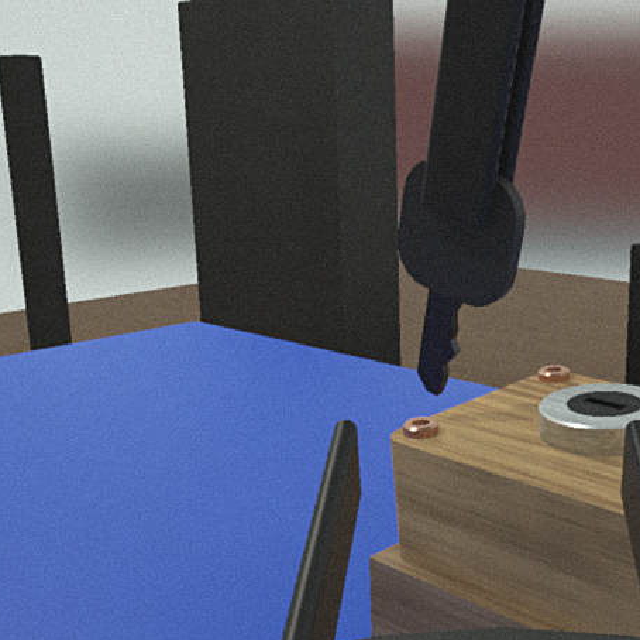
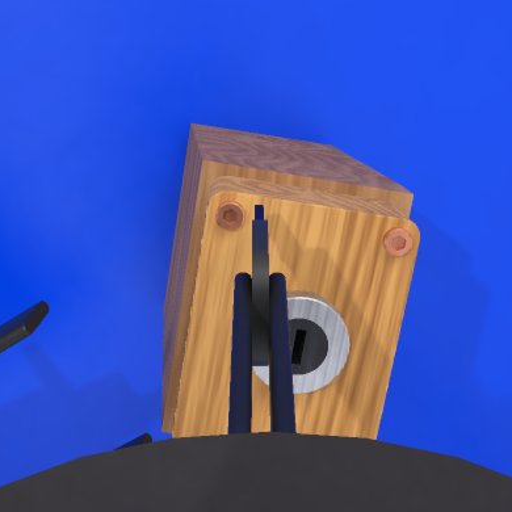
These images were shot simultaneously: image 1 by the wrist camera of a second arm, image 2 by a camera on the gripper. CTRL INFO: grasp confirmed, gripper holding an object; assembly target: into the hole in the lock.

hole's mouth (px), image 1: [604, 403]
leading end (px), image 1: [434, 392]
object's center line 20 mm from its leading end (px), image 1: [449, 297]
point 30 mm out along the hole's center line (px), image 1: [603, 241]
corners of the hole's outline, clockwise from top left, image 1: [582, 400], [589, 397], [627, 406], [620, 410]
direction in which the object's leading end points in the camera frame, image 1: [-0.16, 0.87, 0.47]
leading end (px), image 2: [258, 215]
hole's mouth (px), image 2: [298, 346]
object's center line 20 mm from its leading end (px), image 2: [259, 258]
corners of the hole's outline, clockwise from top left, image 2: [296, 328], [306, 330], [300, 364], [290, 363]
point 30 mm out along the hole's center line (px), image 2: [312, 400]
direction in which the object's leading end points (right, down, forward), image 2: [0.00, -0.48, 0.88]
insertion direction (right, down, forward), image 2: [-0.04, -0.23, 0.97]
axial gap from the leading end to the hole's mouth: 1 mm
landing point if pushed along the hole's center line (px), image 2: [258, 214]
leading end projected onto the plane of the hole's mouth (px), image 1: [434, 394]

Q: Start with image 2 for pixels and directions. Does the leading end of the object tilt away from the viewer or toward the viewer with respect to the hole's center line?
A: toward

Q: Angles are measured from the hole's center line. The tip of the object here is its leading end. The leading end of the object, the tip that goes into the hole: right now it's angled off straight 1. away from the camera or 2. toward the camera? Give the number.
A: 2

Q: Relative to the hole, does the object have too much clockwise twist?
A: No.

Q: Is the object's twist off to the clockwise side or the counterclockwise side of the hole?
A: counterclockwise

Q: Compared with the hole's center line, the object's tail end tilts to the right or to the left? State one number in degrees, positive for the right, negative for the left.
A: -5

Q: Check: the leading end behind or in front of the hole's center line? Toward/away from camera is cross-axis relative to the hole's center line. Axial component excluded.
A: in front

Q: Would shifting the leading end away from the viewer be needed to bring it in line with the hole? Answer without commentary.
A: yes

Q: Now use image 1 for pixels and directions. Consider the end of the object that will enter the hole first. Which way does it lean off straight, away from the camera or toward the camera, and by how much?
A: Away from the camera, 10°
